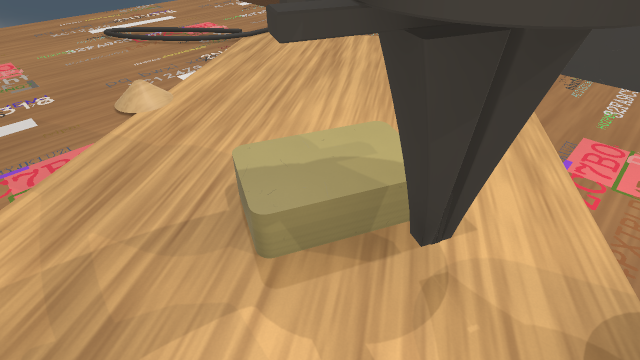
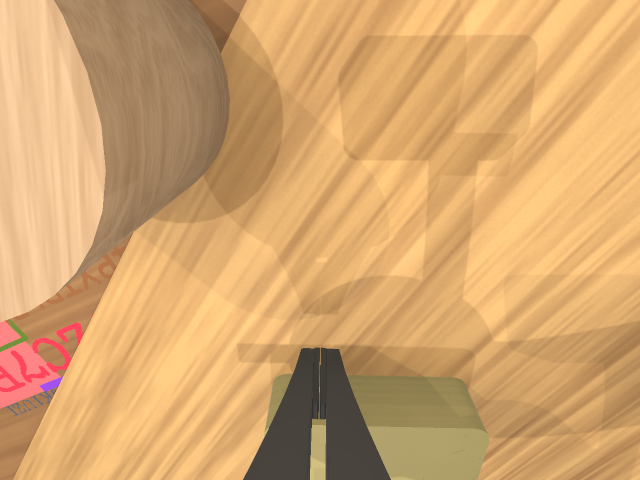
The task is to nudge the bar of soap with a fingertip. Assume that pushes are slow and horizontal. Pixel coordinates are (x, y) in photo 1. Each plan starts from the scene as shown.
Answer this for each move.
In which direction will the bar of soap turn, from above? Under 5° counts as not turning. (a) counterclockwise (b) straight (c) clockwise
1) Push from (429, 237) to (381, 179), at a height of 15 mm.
a
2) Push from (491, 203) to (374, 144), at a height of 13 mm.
a
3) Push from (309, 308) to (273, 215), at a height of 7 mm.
c
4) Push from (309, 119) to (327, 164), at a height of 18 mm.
b
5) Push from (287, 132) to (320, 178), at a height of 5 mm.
b
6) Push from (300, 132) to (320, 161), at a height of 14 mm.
b
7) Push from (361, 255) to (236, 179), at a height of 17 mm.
c
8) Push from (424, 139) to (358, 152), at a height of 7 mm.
a
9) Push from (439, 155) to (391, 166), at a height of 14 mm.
b
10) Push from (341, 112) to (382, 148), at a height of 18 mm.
c
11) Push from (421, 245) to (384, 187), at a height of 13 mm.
a
